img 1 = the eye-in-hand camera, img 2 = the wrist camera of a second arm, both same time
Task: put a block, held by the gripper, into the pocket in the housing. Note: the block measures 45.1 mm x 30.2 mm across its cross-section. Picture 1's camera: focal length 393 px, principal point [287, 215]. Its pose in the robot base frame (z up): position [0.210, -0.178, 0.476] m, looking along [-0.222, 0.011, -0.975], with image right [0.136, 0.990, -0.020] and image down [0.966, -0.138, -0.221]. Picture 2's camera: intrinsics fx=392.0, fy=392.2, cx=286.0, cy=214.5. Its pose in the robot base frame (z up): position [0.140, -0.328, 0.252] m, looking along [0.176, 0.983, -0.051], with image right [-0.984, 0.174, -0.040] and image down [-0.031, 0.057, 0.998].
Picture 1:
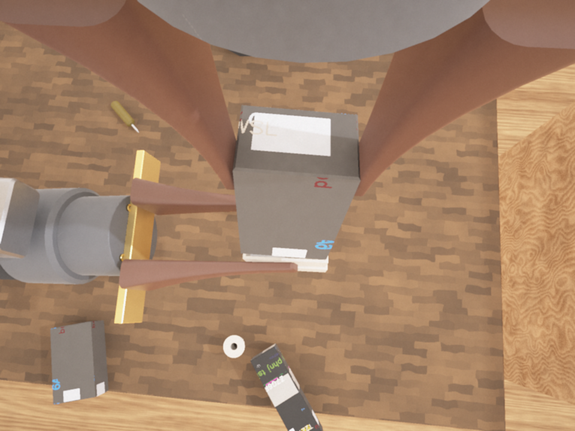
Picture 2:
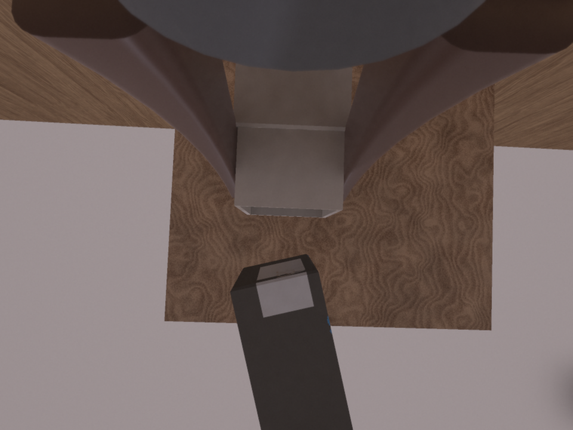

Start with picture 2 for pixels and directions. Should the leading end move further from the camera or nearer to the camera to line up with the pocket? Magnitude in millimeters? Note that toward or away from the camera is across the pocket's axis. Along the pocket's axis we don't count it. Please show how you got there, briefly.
Leading end at [274, 268], pocket at [287, 212]
Gap along the axis ≈ 22.0 mm
Pushed straight in, it lands at [276, 212]
Its miss has a component of 0.0 px nearer to the camera
Scale that way ≈ 0.16 px/mm
Offset = 0.0 / 0.16 = 0.0 mm
Answer: 0.0 mm
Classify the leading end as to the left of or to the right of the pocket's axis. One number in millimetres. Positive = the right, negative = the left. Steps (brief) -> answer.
Leading end at [274, 268], pocket at [287, 212]
Gap along the axis ≈ 22.0 mm
Pushed straight in, it lands at [276, 212]
Its miss has a component of 10.6 px to the left
Scale that way ≈ 2.54 px/mm
Offset = 10.6 / 2.54 = 4.2 mm
Answer: -4.2
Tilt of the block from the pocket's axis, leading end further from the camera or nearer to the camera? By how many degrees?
5 deg nearer
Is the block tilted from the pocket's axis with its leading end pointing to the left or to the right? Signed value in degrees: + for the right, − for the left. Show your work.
Leading end at [274, 268]
50 mm back along its center line: [301, 392]
If it were straight, that would be at [269, 400]
The difference has a component of 32.6 px to the right
At about 2.58 px/mm, that's 32.6 / 2.58 = 12.6 mm
Its tail end leans asin(12.6 / 50) = 15° that way, so its leading end points to the left
Answer: -15
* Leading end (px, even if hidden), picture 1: [285, 231]
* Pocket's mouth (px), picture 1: [286, 231]
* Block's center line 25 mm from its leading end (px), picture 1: [288, 209]
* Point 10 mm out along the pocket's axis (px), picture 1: [286, 227]
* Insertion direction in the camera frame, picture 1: [0.03, 0.22, 0.97]
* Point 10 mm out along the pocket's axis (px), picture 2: [286, 238]
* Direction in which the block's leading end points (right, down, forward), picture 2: [-0.21, -0.98, -0.03]
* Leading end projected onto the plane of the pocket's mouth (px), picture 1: [286, 237]
